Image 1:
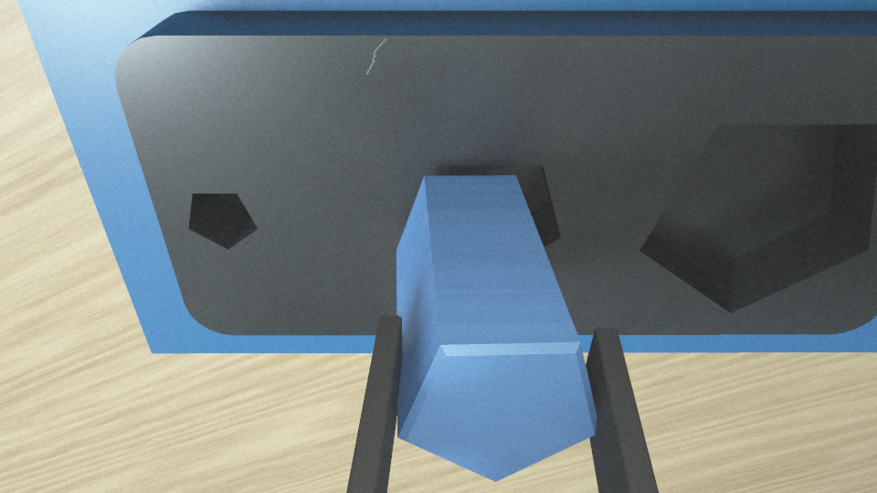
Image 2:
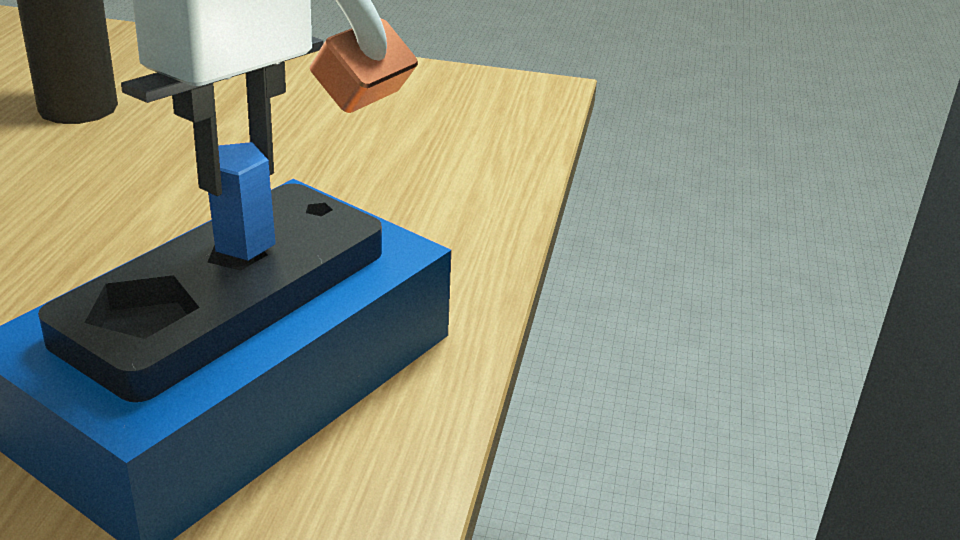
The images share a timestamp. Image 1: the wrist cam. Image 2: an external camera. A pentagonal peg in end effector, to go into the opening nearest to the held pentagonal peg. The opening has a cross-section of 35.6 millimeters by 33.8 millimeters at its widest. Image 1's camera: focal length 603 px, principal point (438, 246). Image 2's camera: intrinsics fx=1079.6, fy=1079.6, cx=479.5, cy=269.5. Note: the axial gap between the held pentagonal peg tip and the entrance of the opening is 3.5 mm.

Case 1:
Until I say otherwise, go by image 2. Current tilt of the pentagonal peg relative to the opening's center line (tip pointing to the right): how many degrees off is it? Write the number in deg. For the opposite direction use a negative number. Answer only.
1

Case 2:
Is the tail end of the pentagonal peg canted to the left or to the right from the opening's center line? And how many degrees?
1° left

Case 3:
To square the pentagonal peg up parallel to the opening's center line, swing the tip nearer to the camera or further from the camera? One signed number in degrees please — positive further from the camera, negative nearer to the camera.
-4

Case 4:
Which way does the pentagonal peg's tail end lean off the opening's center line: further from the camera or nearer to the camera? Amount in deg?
4° nearer

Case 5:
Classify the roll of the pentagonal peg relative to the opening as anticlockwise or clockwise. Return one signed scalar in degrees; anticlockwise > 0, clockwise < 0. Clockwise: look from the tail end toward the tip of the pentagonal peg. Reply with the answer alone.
-2

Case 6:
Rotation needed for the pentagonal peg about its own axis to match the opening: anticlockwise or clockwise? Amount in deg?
2° anticlockwise

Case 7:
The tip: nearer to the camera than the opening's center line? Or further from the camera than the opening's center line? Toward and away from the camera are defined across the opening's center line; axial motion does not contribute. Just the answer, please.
Further

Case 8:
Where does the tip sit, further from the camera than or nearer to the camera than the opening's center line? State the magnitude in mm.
4.7 mm further
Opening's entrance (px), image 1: (493, 219)
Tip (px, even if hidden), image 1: (466, 227)
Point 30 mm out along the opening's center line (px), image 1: (504, 294)
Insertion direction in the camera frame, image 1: [0.00, -0.57, 0.82]
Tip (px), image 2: (245, 243)
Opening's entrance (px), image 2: (236, 253)
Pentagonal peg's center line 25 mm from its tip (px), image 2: (241, 209)
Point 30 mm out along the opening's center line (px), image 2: (232, 209)
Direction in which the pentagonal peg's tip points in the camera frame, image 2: [-0.05, 0.79, 0.61]
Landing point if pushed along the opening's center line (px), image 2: (245, 248)
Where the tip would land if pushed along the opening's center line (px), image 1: (465, 220)

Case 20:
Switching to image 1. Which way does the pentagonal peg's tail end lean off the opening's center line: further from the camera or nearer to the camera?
Nearer
